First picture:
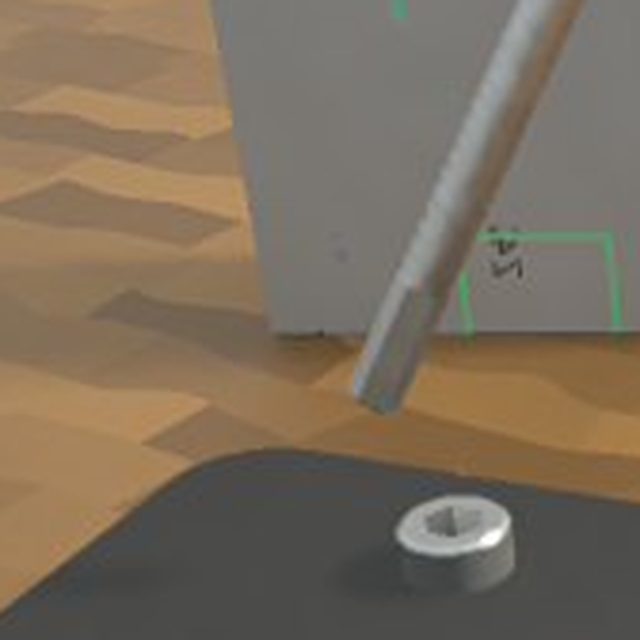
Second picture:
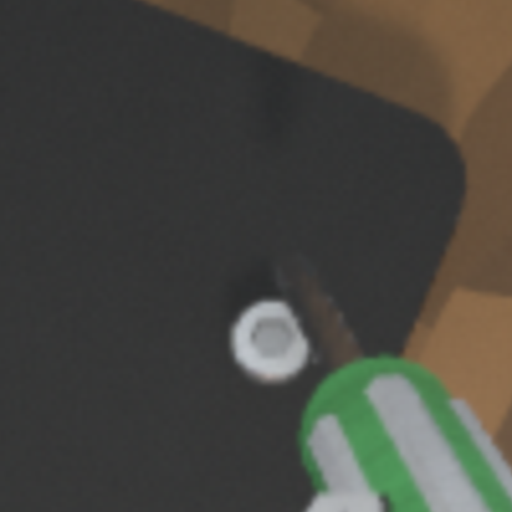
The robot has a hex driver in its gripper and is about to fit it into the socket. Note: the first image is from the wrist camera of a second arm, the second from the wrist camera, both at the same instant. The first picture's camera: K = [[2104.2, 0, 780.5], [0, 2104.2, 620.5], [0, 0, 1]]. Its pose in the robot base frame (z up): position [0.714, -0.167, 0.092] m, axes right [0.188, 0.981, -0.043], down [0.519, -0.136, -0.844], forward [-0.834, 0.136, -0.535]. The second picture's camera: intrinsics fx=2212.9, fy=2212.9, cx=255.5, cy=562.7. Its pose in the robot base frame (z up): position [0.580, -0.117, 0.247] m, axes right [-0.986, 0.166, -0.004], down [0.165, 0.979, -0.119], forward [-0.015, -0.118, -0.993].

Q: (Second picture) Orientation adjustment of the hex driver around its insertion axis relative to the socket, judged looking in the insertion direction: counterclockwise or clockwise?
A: clockwise
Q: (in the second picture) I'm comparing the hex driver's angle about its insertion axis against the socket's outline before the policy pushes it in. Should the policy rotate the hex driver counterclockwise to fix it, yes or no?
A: No.
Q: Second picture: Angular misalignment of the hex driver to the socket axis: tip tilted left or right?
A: left
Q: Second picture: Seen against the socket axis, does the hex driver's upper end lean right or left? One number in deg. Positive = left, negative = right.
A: -8
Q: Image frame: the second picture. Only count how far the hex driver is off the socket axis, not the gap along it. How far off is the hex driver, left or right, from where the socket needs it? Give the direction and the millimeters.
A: 2.0 mm right
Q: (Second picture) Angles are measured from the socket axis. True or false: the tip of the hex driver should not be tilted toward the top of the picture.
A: True
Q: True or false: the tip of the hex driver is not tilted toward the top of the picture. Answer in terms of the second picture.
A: False
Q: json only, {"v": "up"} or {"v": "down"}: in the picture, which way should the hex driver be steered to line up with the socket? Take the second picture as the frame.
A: {"v": "down"}
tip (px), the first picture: (371, 401)
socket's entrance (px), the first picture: (452, 521)
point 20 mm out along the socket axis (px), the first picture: (417, 279)
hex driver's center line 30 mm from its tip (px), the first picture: (535, 36)
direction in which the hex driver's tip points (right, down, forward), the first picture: [-0.45, 0.82, 0.35]
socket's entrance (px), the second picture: (271, 337)
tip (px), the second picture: (291, 268)
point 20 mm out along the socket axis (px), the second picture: (272, 293)
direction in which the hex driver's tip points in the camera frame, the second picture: [-0.13, -0.39, 0.91]
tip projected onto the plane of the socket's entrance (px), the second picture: (290, 290)
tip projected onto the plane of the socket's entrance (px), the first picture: (389, 511)
